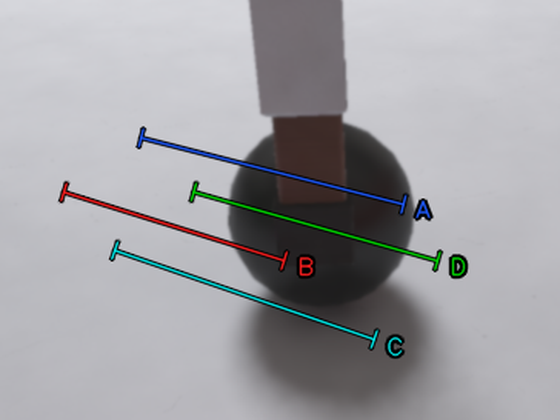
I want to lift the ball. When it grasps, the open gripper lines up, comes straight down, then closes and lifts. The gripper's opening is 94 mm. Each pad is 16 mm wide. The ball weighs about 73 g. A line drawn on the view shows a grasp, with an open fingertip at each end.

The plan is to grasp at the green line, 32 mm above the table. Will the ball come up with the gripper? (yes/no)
yes
